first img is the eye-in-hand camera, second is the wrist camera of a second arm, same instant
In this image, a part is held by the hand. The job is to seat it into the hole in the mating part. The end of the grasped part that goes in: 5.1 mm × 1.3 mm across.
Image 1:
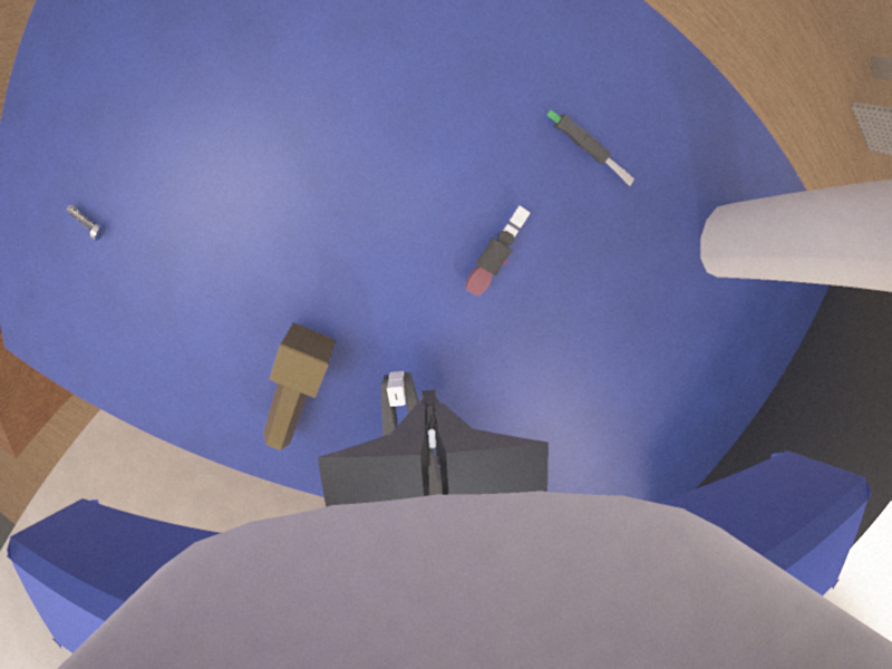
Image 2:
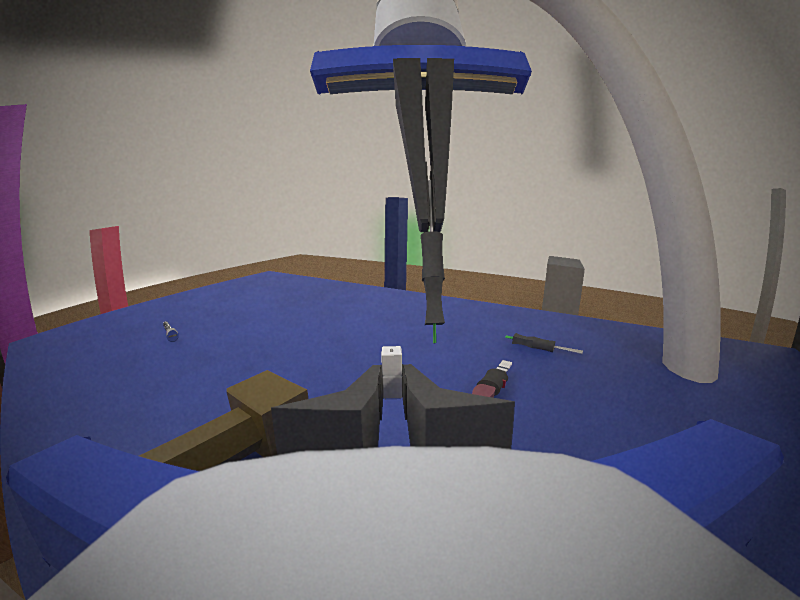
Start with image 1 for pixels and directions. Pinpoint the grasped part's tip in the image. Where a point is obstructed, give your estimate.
[429, 396]

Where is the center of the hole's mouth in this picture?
[396, 396]

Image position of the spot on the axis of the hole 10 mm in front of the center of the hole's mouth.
[395, 405]

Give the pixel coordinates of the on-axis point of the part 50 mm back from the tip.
[430, 416]

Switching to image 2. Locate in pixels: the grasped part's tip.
[434, 343]

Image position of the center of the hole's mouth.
[391, 350]

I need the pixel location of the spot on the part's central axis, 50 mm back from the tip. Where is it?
[431, 244]

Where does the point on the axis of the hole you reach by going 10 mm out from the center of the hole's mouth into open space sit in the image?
[391, 330]

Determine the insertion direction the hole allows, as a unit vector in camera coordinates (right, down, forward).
[0.02, 0.99, 0.14]

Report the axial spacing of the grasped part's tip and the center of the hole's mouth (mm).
3.1 mm

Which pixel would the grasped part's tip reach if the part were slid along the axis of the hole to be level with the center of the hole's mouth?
[434, 349]

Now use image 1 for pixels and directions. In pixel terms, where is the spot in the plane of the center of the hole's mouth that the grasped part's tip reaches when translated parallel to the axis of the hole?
[429, 394]

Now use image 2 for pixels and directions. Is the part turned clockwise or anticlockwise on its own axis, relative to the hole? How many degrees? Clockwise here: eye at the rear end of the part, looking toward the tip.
Hard to tell from this view: somewhere between 19° clockwise and 19° anticlockwise. I'd look again from closer, or from another side.

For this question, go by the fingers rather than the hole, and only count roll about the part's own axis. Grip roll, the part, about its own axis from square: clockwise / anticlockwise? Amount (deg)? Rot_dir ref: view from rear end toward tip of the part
Can't tell exactly from this view: probably between 14° clockwise and 24° anticlockwise. A closer look or another angle would help.

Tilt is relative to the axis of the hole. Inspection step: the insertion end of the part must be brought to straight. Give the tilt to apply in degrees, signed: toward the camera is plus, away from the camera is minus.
-19°
